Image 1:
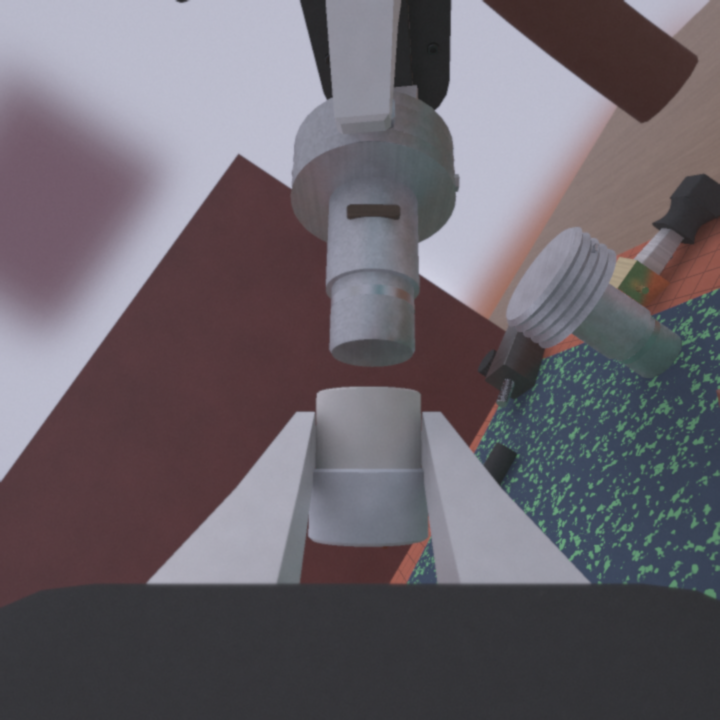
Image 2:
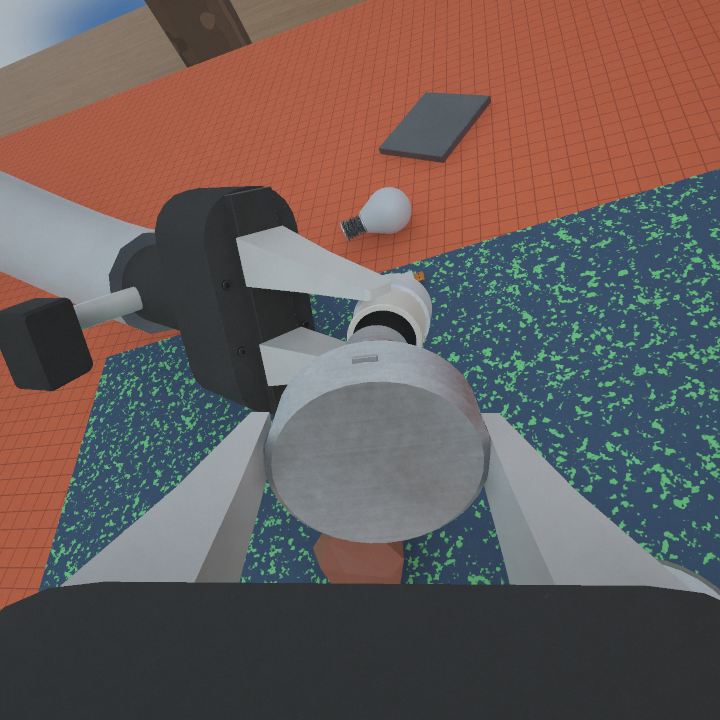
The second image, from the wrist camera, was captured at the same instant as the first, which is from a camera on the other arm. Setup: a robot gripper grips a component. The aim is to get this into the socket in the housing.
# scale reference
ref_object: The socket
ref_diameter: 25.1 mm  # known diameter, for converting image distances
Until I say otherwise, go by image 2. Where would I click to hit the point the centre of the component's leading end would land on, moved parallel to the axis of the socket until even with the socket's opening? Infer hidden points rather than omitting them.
(380, 343)

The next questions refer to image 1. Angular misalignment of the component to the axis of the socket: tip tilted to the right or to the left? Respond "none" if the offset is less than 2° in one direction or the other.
none

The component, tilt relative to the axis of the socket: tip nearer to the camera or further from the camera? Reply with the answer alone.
Nearer

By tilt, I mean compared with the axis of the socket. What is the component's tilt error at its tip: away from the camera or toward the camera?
The tip is off by 8° toward the camera.

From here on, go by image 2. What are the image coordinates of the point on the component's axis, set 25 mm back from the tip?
(376, 385)

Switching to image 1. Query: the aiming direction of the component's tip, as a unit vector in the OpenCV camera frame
[-0.01, 0.94, -0.33]

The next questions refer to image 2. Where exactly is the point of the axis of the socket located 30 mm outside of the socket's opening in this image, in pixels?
(372, 374)

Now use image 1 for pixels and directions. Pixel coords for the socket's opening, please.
(368, 393)

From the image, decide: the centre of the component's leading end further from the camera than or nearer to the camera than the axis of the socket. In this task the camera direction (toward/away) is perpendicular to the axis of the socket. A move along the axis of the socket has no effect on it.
Nearer

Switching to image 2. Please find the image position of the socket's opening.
(384, 341)

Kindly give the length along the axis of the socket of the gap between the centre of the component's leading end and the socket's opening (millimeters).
11

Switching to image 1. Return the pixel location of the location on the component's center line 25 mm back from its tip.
(372, 276)

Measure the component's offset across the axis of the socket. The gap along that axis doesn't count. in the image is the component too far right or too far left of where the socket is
too far right

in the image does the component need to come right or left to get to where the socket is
left

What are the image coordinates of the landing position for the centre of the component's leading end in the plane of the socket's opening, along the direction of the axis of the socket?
(372, 393)

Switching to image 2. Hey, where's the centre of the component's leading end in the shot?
(376, 355)

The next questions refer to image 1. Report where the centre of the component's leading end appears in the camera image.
(372, 353)

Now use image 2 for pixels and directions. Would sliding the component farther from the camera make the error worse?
Yes

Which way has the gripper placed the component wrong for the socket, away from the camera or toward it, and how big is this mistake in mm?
Away from the camera, 2 mm.
